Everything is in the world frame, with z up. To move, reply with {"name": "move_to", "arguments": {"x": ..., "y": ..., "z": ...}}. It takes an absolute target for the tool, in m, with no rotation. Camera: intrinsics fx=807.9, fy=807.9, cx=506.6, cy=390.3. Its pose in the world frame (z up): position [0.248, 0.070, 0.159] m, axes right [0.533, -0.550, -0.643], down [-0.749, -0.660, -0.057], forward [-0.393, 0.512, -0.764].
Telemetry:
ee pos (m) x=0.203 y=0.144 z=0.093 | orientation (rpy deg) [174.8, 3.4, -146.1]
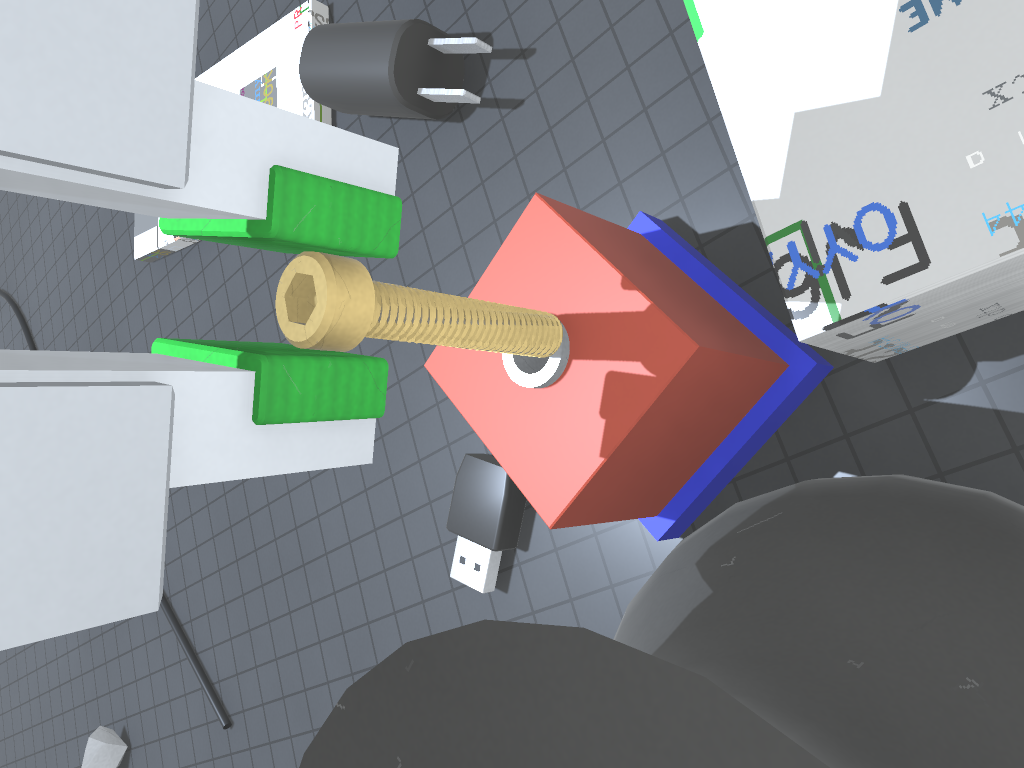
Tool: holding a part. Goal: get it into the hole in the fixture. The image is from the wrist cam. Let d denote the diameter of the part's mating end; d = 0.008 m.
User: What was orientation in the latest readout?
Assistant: [174.8, 3.4, -146.1]
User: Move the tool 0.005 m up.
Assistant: {"name": "move_to", "arguments": {"x": 0.203, "y": 0.144, "z": 0.098}}
